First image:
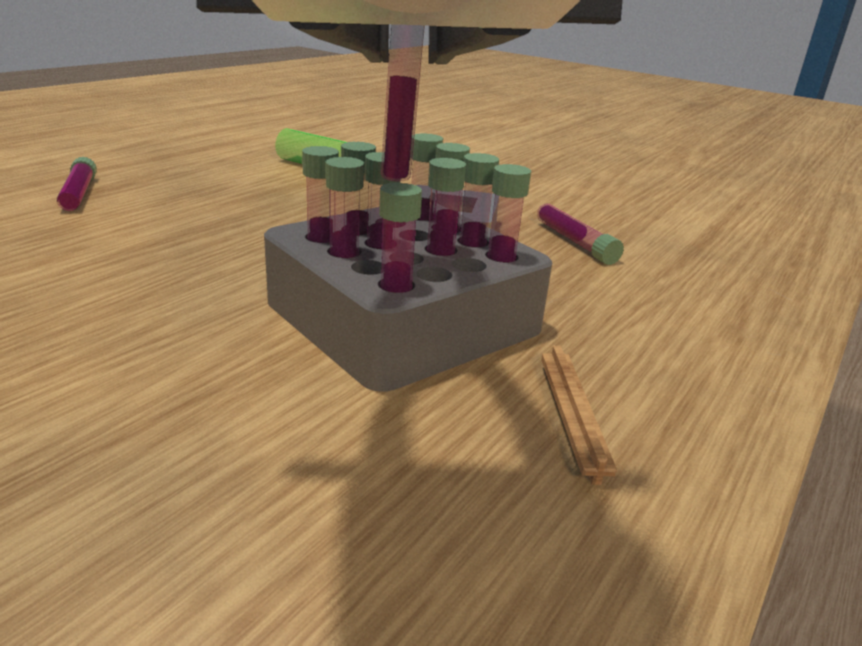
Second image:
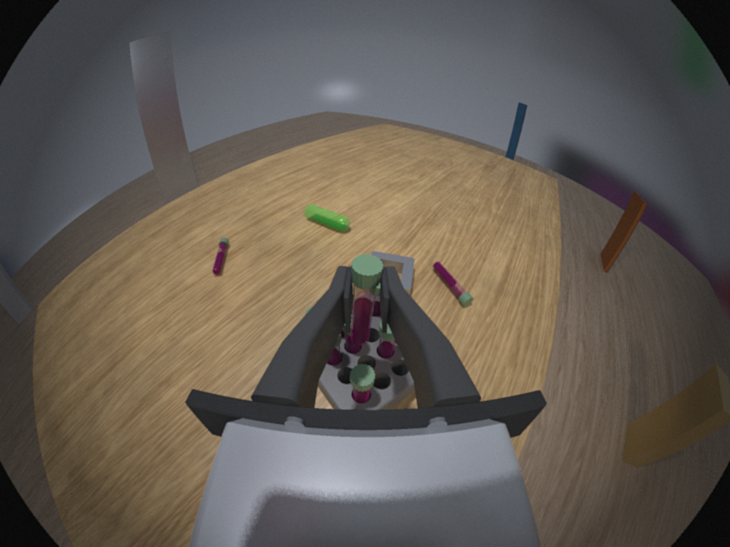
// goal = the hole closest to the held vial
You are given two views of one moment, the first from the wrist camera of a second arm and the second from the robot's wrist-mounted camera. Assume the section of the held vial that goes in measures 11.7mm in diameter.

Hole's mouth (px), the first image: (406, 258)
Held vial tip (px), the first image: (395, 177)
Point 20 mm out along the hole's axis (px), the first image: (408, 210)
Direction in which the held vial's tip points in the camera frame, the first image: [-0.10, 0.87, 0.49]
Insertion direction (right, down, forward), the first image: [-0.06, 0.87, 0.48]
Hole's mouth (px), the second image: (366, 363)
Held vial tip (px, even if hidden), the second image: (359, 338)
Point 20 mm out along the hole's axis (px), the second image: (367, 350)
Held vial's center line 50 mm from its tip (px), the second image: (364, 287)
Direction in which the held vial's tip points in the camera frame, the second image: [-0.07, 0.71, 0.70]
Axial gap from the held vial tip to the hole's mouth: 32 mm
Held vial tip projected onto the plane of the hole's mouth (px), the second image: (359, 360)
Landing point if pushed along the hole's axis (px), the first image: (392, 255)
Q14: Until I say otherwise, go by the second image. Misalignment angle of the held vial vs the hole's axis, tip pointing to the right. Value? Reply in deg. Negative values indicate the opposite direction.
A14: -2
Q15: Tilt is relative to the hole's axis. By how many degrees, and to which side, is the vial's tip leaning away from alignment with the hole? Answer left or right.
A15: 2 degrees, left
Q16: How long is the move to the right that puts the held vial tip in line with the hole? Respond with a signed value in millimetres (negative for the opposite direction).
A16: 6
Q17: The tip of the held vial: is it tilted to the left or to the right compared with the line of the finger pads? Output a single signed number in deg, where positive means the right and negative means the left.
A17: -4
